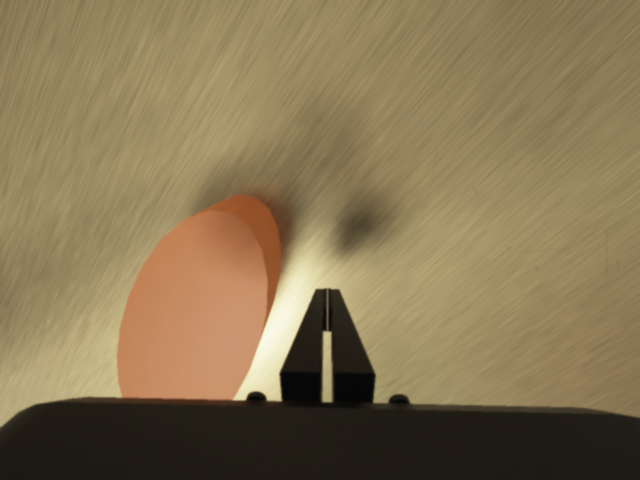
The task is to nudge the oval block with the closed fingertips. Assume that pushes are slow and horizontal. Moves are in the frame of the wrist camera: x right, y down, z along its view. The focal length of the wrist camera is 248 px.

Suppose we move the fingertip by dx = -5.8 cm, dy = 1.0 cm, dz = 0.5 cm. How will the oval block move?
It slides, and turns counterclockwise by about 15° (seen from above).
